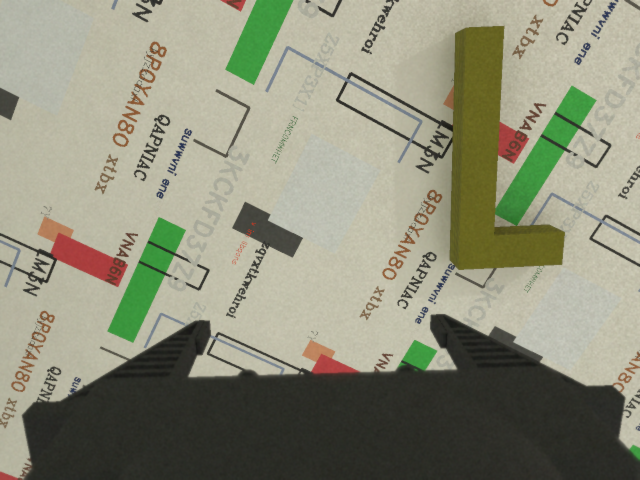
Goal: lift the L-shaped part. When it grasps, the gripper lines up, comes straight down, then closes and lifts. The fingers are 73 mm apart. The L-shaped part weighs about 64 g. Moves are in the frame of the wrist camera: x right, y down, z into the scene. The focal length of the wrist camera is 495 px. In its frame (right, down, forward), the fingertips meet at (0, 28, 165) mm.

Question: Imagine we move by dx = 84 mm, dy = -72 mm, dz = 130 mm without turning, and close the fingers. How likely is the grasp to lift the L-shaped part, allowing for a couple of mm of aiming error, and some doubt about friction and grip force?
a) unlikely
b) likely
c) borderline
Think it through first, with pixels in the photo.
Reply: Open fingertips: (400, 166) and (522, 164)
Their height above the table: 6 mm
Way in: clear.
The fingers overlap it by 14 mm from their tips.
Width at the pads: 20 mm
Once gripped, the pads press on it head-on.
Weight: about 64 g
Center of mass: (486, 176), 9 mm horizontally from the middle of where it's gripped
The pads can hold that.
Answer: b

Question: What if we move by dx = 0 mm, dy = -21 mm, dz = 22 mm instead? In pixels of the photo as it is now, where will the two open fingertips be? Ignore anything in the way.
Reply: (223, 260) and (417, 255)

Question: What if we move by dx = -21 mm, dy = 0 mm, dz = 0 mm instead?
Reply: (146, 327) and (366, 321)

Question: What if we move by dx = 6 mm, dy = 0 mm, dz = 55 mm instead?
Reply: (251, 306) and (415, 302)

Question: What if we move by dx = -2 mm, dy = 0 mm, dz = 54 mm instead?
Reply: (232, 305) and (397, 301)

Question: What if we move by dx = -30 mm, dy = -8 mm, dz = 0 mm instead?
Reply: (121, 302) and (341, 296)

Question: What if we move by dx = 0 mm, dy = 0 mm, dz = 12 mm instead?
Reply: (218, 321) and (422, 316)

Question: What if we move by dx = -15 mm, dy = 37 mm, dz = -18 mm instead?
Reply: (147, 463) and (394, 455)
